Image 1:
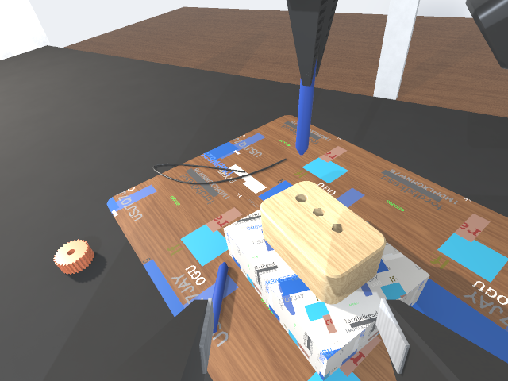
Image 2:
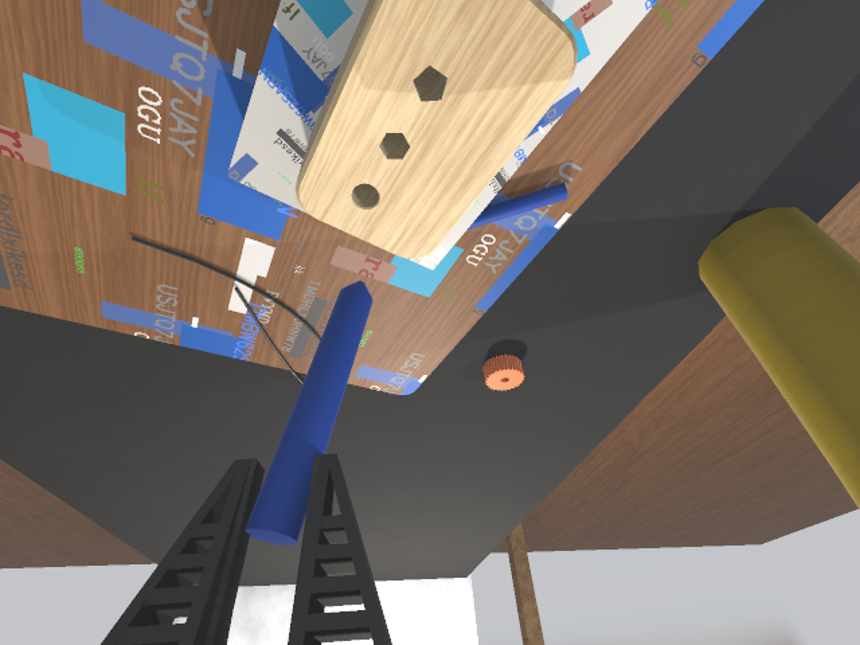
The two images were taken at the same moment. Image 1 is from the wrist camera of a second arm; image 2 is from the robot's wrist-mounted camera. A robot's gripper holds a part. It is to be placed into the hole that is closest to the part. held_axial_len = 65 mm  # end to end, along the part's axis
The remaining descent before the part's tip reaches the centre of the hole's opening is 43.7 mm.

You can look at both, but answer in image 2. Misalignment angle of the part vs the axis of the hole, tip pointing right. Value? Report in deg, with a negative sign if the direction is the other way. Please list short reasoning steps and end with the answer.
Tip at (360, 284)
50 mm back along its center line: (300, 454)
If it were straight, that would be at (347, 456)
The difference has a component of 47.9 px left
At about 5.14 px/mm, that's 47.9 / 5.14 = 9.3 mm
Its back end leans asin(9.3 / 50) = 11° that way, so its tip points right
Final answer: +11
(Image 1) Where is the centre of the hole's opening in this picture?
(301, 197)
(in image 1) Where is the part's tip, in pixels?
(301, 154)
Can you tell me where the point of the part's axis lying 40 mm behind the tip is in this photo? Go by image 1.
(306, 99)
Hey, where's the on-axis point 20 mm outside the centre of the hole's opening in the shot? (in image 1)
(301, 179)
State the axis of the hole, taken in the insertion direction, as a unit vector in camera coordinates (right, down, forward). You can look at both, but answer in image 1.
[0.08, 0.75, 0.66]
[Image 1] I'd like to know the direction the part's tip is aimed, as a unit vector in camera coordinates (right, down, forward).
[0.00, 0.85, 0.52]
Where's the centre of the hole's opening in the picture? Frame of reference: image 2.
(365, 196)
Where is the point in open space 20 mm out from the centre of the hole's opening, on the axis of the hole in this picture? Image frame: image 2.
(362, 231)
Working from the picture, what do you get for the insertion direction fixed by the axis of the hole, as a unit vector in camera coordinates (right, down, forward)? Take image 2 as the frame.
[-0.06, -0.75, 0.66]
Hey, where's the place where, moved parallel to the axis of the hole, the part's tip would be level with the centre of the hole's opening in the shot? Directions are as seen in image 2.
(367, 198)
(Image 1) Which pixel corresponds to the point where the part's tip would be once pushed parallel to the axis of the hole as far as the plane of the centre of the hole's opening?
(300, 198)
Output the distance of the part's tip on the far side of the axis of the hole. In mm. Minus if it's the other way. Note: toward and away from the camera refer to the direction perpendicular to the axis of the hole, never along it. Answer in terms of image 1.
-0.4
